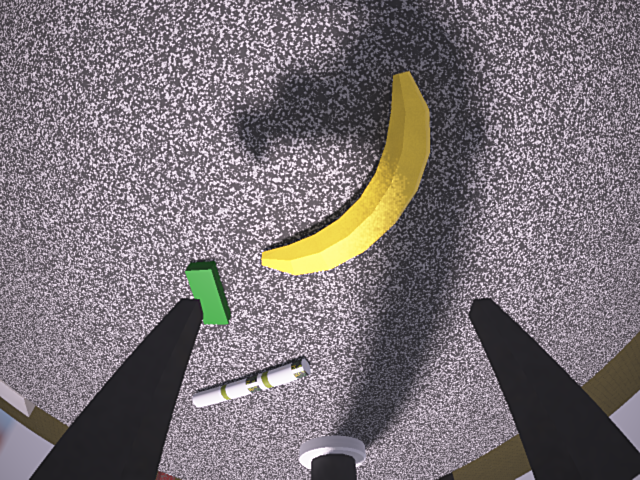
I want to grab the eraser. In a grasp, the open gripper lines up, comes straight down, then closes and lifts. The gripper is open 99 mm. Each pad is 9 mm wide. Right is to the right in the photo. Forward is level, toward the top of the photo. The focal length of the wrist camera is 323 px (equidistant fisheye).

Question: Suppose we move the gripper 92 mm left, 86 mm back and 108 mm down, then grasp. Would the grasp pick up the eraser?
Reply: Yes

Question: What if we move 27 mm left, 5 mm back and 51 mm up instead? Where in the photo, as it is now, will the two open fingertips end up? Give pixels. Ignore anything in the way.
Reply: (84, 423) and (437, 449)

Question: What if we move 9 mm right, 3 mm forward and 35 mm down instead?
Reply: (241, 251) and (460, 252)

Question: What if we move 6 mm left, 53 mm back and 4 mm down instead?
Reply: (218, 384) and (425, 383)

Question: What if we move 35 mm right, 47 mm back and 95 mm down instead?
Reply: (306, 269) and (446, 268)
